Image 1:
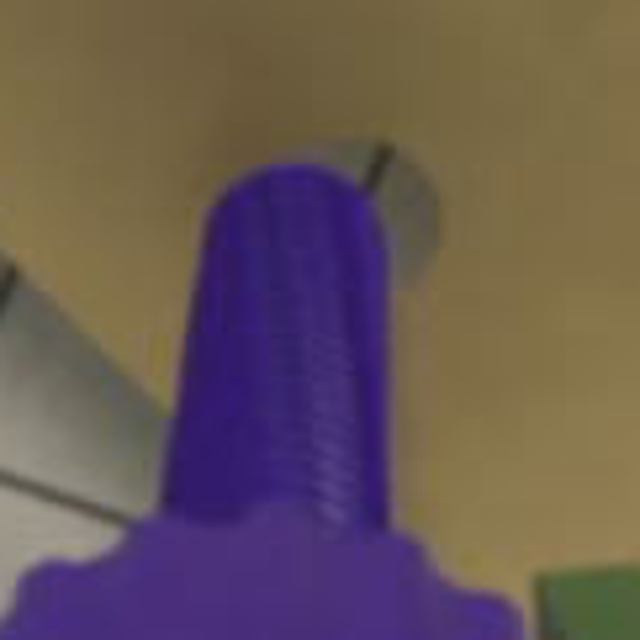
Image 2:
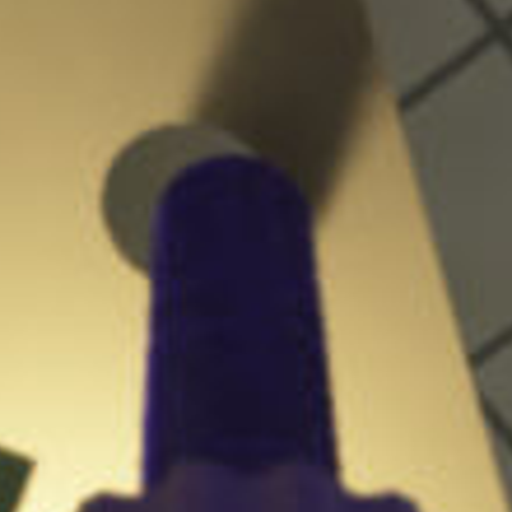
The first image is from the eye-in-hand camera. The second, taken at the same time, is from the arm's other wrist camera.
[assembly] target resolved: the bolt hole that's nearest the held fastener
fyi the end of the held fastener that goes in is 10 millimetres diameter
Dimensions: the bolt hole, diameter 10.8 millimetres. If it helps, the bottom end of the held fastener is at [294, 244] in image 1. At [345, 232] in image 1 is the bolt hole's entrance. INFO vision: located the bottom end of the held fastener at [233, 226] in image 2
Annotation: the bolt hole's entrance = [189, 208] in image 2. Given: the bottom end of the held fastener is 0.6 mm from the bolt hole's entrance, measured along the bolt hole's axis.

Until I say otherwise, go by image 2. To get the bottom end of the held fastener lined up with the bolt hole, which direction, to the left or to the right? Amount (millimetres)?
left, 2.8 mm
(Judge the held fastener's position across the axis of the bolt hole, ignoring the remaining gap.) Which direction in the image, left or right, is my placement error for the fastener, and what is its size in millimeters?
Right, 2.8 mm
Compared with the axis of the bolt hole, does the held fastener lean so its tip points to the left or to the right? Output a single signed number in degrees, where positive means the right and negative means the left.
-6
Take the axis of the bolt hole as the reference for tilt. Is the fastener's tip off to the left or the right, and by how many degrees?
The left, 6°
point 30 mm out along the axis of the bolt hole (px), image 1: [408, 469]
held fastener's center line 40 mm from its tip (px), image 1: [266, 620]
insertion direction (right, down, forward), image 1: [-0.14, -0.20, 0.97]
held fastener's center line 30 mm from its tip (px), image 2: [240, 448]
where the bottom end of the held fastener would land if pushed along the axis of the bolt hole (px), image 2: [234, 223]
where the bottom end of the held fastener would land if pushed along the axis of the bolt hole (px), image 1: [293, 240]
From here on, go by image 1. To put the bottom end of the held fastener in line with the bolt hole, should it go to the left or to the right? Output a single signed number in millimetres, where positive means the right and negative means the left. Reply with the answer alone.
+2.8
